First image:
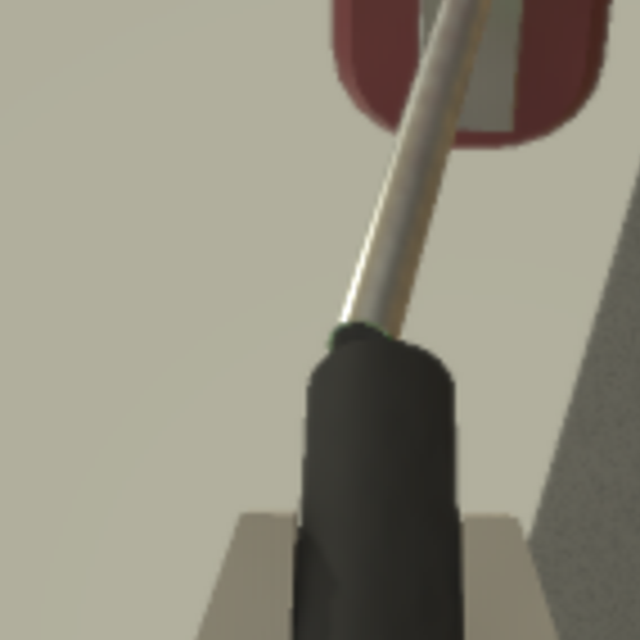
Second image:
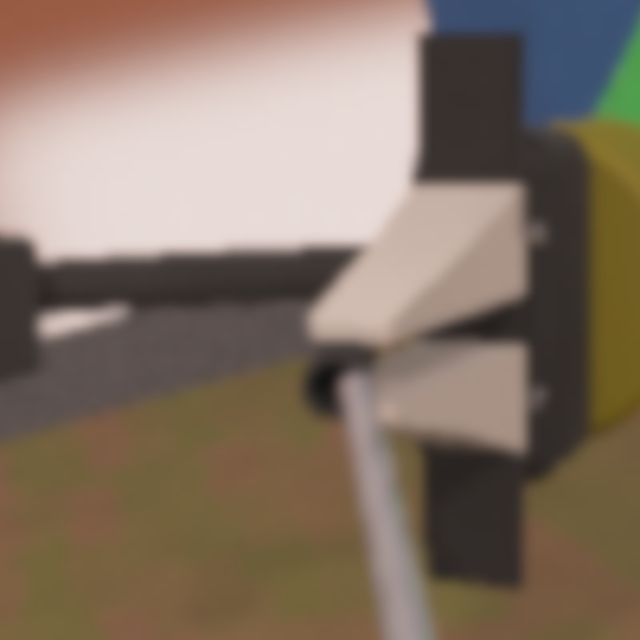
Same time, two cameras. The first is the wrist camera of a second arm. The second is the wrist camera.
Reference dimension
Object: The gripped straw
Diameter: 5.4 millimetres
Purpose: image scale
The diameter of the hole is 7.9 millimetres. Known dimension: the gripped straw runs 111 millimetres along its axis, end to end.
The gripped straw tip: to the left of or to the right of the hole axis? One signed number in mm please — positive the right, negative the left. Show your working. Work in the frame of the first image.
Tip at (361, 348), hole at (381, 392)
Gap along the axis ≈ 9.5 mm
Pushed straight in, it lands at (358, 436)
Its miss has a component of 21.3 px to the left
Scale that way ≈ 13.7 px/mm
Offset = 21.3 / 13.7 = 1.6 mm
So: -1.6

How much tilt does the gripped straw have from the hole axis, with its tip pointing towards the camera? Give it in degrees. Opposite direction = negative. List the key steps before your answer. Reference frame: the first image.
Tip at (361, 348)
50 mm back along its center line: (443, 77)
If it were straight, that would be at (373, 14)
The difference has a component of 55.8 px further from the camera
At about 8.13 px/mm, that's 55.8 / 8.13 = 6.9 mm
Its tail end leans asin(6.9 / 50) = 8° that way, so its tip points nearer to the camera
So: 8

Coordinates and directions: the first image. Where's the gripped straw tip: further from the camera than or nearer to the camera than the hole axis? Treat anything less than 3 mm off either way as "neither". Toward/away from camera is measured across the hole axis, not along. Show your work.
The first image: tip at (361, 348), hole at (381, 392)
The second image: tip at (357, 390), hole at (332, 387)
Let g be the gap along the axis, d the offset away from the first image's camera, and s the offset to the right in the first image
s ≈ -1.6 mm
In the first image it looks 3.5 mm out along the axis: 0.7 g - 0.71 d - 0.01 s = 3.5
In the second image it looks 3.6 mm across the axis (right is positive): 0.92 d + 0.4 s = 3.6
Solving: g = 9.7 mm, d = 4.6 mm
So: Further
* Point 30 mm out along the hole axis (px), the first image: (385, 146)
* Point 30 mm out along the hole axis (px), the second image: (314, 433)
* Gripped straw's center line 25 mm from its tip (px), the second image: (370, 455)
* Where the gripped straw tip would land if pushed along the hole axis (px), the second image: (361, 377)
